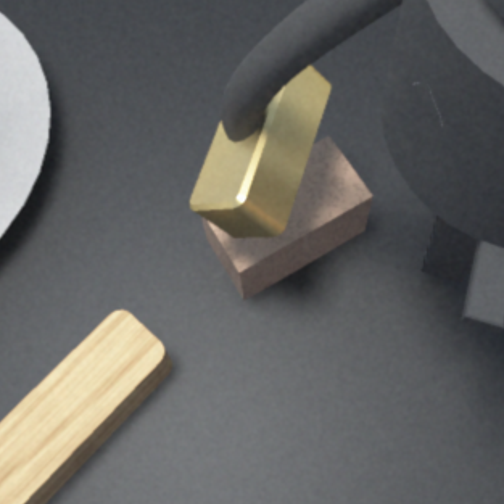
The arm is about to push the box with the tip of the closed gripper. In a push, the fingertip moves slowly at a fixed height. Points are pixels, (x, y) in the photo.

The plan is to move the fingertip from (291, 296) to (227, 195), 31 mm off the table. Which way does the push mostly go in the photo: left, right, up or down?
up

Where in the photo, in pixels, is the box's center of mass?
(286, 219)

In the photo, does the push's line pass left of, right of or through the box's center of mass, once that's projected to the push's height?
Left of it

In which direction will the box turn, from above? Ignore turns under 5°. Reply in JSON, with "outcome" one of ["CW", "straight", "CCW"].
{"outcome": "CW"}
